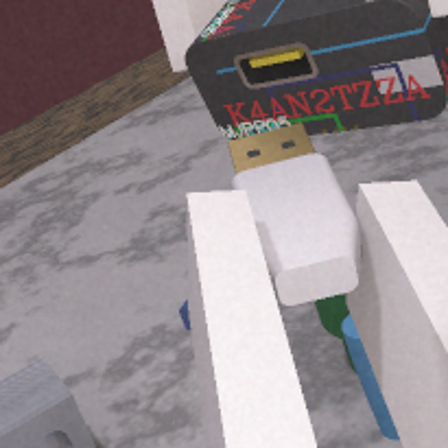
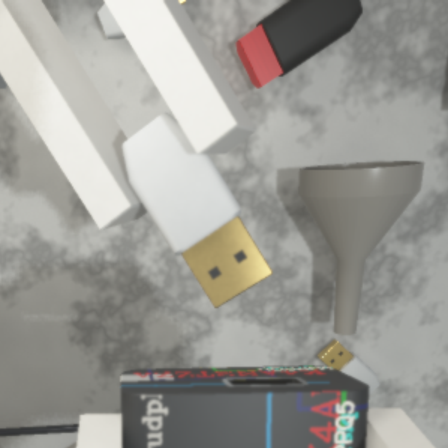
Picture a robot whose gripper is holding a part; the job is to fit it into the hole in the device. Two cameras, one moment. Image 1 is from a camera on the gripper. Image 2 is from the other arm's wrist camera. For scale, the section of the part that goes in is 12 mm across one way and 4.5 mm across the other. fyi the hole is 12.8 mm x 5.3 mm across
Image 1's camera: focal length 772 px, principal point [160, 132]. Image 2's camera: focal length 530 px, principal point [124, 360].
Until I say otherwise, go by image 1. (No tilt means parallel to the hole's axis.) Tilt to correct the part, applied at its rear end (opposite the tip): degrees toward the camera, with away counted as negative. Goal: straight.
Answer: -23°
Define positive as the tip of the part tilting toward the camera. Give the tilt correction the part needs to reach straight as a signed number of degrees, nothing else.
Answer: 23
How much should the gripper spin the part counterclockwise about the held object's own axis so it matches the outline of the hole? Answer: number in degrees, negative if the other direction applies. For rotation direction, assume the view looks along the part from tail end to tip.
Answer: +12
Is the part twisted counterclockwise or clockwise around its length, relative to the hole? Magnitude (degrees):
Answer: 12° clockwise
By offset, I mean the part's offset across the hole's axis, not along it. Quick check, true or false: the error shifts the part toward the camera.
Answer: False
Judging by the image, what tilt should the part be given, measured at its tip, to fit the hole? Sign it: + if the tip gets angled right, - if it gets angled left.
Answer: 23°
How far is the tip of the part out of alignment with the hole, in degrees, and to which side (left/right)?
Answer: 23 degrees, left
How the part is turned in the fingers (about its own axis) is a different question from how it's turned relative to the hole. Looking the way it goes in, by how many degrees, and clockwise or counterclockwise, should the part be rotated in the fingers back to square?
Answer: It should be rotated 13° clockwise back to square.
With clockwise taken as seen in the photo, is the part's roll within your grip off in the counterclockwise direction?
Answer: Yes
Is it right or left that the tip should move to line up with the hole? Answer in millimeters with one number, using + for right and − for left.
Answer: -5.6
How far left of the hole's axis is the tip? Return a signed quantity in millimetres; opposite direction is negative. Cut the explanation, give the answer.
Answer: -5.6
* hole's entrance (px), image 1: [275, 66]
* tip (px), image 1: [267, 143]
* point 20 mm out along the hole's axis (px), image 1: [229, 134]
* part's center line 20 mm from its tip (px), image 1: [293, 215]
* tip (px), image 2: [243, 290]
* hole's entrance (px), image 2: [264, 381]
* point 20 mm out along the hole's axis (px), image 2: [267, 269]
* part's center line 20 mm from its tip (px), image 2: [186, 197]
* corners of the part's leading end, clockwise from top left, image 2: [215, 306], [271, 271], [273, 273], [215, 309]
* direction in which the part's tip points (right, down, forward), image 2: [0.54, 0.83, 0.09]
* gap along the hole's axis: 16.3 mm
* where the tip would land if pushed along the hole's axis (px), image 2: [242, 376]
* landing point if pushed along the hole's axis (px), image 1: [300, 87]
